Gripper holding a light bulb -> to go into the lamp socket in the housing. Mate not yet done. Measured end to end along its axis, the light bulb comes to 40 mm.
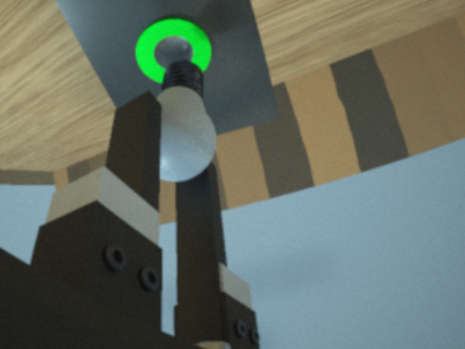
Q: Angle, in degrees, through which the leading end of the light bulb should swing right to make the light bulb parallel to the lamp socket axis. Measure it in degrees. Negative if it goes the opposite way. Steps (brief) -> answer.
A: Leading end at (184, 75)
30 mm back along its center line: (174, 142)
If it were straight, that would be at (187, 134)
The difference has a component of 13.5 px left
At about 3.63 px/mm, that's 13.5 / 3.63 = 3.7 mm
Its tail end leans asin(3.7 / 30) = 7° that way, so its leading end points right
So: -7
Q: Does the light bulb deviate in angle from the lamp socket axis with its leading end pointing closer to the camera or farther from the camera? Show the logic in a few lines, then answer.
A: If it were straight, the light bulb would be seen about 32° from end-on
It's seen about 39° from end-on
Its tail end leans 39 - 32 = 7° farther from the camera, so its leading end points closer to the camera
So: closer
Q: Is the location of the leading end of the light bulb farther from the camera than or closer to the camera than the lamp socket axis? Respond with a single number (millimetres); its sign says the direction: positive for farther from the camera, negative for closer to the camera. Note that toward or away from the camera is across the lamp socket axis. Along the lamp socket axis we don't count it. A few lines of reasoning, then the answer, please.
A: Leading end at (184, 75), lamp socket at (173, 53)
Gap along the axis ≈ 20.5 mm
Pushed straight in, it lands at (182, 47)
Its miss has a component of 6.1 px closer to the camera
Scale that way ≈ 2.27 px/mm
Offset = 6.1 / 2.27 = 2.7 mm
So: -2.7
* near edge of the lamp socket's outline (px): (172, 35)
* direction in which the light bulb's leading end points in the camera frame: [0.12, -0.74, 0.66]
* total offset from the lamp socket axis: 4.3 mm
